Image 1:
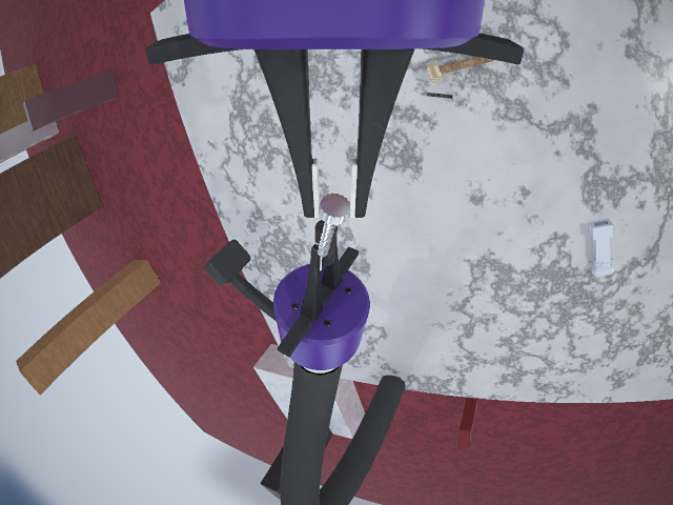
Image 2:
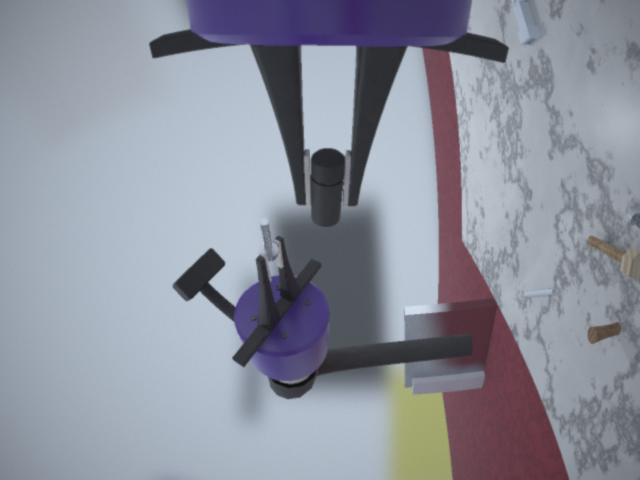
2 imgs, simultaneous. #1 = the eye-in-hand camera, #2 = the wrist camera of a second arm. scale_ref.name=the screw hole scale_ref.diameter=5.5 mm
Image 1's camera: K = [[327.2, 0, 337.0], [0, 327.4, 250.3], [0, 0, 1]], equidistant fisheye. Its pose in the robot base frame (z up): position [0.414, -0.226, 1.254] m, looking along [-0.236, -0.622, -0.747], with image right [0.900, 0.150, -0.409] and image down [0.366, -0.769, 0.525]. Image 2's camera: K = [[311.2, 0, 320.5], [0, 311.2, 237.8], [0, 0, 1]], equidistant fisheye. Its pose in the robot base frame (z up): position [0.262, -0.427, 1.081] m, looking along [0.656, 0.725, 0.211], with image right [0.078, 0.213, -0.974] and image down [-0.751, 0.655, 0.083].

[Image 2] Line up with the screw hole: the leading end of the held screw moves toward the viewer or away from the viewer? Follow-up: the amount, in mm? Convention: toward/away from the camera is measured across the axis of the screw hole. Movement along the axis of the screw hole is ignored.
20.1 mm toward
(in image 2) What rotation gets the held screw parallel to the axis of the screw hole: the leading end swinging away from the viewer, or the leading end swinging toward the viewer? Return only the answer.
away
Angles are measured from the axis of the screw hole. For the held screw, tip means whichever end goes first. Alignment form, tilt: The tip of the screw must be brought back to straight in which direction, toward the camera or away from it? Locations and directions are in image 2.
The tip must be brought back 10° away from the camera.
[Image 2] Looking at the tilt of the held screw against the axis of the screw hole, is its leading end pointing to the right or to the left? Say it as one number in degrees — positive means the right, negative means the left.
1
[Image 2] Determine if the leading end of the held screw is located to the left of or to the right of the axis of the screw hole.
left
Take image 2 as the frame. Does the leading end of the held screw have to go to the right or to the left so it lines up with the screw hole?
right
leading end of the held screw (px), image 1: [322, 252]
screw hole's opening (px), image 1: [326, 226]
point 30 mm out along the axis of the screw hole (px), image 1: [327, 187]
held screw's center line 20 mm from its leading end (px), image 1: [329, 227]
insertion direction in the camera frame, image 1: [-0.05, 0.62, 0.78]
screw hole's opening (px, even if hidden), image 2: [325, 217]
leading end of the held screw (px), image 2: [264, 221]
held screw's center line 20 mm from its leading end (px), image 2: [267, 240]
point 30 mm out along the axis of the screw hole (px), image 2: [323, 258]
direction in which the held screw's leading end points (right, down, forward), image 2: [0.07, -0.51, -0.86]
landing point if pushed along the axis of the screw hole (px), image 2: [259, 191]
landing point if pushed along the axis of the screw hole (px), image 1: [322, 277]
